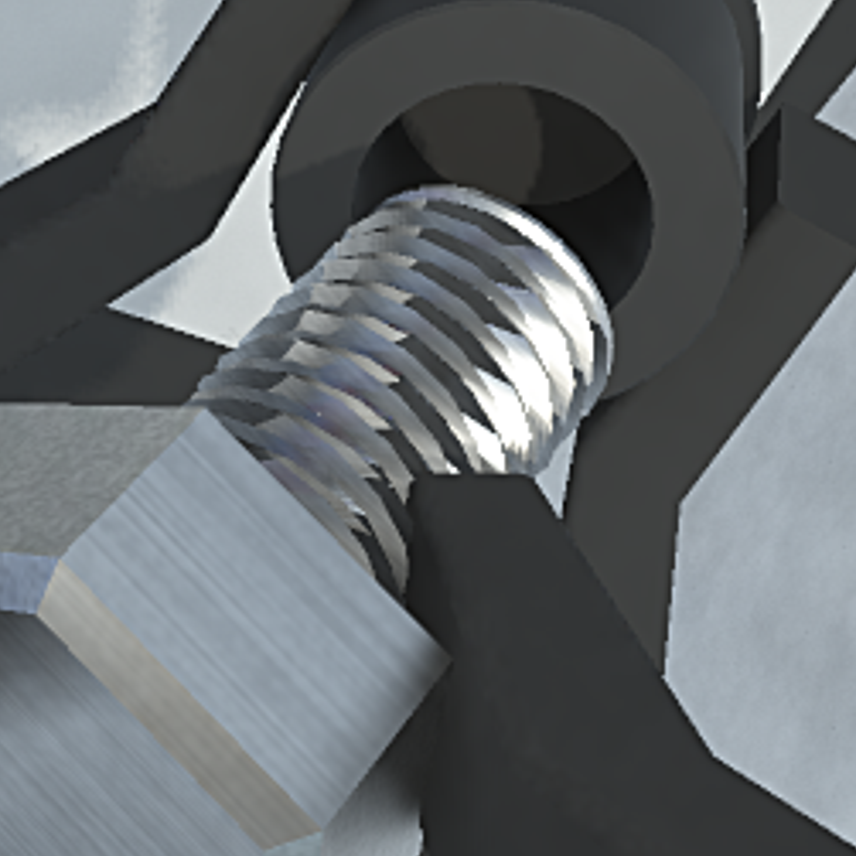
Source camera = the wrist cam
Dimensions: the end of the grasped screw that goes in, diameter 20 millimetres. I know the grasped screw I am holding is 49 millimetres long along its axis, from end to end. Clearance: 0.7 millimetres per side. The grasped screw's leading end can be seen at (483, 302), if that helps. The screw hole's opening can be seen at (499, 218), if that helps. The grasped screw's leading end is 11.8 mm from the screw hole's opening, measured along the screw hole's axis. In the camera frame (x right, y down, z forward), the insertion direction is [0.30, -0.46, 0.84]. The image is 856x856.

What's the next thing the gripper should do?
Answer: Swing the grasped screw's rear end 21 degrees right and 13 degrees towards the camera, pivoting on its tip. Then slide it straight in.
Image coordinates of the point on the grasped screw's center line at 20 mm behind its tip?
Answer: (326, 479)
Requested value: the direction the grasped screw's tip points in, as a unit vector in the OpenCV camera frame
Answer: [0.62, -0.53, 0.57]
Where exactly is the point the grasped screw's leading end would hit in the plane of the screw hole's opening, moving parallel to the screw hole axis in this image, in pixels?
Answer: (499, 223)
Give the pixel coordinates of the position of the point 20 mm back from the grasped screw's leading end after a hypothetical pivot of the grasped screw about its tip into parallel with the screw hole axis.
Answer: (449, 464)
